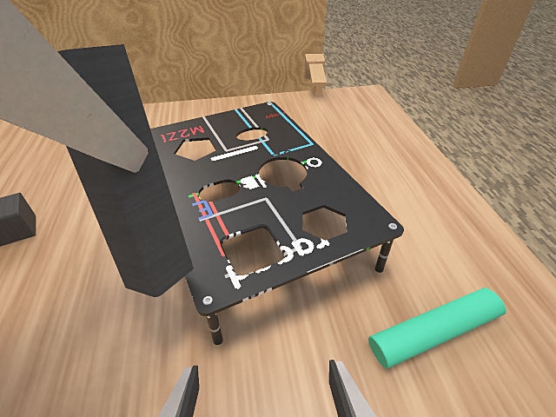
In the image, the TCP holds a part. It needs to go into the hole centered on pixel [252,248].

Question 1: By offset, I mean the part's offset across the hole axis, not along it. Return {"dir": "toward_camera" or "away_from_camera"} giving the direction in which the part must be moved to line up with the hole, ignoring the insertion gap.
{"dir": "away_from_camera"}
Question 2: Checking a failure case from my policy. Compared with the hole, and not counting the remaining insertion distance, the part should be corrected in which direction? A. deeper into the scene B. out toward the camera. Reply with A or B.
A
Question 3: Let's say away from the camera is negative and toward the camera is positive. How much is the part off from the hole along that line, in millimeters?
+8.7 mm
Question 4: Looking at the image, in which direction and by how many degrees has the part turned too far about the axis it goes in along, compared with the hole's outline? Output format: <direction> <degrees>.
counterclockwise 34.9
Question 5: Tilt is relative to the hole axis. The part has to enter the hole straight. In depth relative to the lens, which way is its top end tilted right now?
Away from the lens
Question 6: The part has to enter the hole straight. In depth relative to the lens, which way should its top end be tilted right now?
Toward the lens
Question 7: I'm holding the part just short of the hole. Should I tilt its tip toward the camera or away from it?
Away from the camera.
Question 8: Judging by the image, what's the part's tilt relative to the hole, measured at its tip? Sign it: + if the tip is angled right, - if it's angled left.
2.9°
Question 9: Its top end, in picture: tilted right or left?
left
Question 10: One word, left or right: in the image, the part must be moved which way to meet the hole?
right
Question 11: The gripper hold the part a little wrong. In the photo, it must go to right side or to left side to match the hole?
Right side
